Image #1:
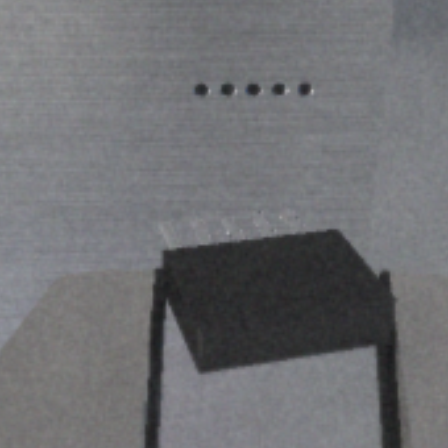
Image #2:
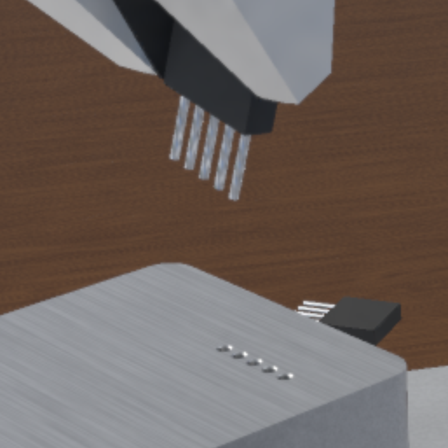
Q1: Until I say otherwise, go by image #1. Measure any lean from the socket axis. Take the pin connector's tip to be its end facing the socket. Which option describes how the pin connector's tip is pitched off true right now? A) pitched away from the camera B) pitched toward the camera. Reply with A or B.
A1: A
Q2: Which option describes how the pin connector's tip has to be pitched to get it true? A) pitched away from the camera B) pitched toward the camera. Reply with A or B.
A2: B
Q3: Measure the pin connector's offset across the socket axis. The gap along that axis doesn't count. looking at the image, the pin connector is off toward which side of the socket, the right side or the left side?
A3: the left side
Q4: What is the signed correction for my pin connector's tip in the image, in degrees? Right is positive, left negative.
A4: 12°
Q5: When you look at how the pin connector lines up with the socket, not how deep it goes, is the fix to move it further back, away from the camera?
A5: No
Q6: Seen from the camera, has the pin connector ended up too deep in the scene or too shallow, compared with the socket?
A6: Too deep
